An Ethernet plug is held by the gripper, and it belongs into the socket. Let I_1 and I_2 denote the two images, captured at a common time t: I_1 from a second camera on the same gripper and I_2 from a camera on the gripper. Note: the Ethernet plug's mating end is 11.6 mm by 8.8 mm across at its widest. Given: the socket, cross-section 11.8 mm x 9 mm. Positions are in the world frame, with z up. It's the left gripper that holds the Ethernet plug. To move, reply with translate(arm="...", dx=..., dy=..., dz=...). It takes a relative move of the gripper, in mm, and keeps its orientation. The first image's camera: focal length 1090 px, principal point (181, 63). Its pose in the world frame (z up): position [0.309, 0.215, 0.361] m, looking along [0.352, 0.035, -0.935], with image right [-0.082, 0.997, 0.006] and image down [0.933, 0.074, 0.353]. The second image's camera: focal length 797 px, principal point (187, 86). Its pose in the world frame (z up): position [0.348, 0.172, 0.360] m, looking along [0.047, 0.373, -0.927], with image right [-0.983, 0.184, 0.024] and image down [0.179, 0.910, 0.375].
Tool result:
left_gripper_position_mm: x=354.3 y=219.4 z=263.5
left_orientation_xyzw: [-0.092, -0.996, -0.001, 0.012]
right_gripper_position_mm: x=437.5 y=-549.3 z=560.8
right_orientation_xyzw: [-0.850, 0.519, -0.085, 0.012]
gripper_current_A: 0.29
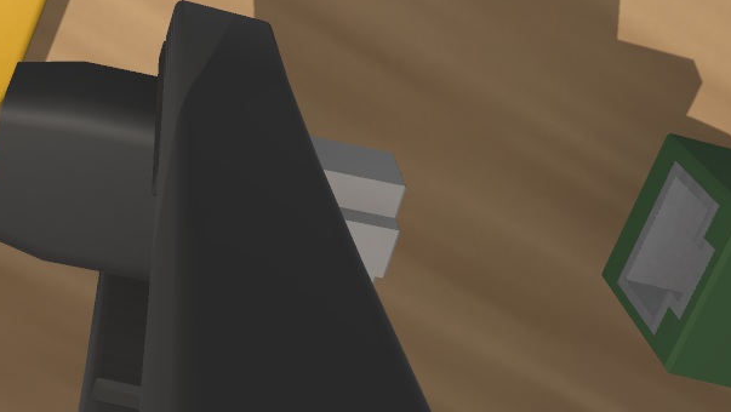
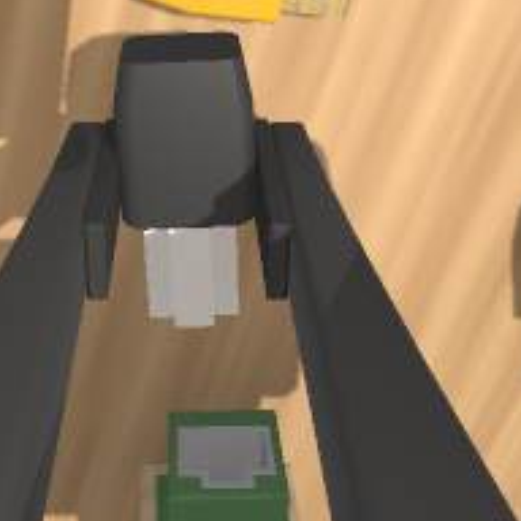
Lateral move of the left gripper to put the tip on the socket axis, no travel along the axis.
translate(arm="left", dx=-4.5, dy=0.9, dz=0.0)

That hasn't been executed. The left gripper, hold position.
translate(arm="left", dx=0.0, dy=0.0, dz=0.0)
